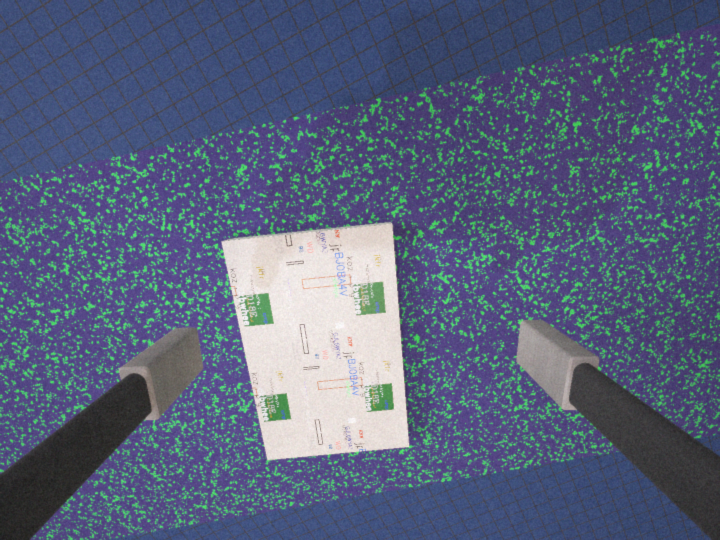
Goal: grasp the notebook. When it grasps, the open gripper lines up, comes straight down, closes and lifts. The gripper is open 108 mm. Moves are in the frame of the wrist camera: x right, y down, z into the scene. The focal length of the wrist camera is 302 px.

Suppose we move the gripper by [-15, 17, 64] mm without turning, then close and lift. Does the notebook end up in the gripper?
Yes.

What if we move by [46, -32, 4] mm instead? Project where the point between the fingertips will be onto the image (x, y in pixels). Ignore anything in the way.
[489, 250]

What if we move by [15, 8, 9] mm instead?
[400, 359]
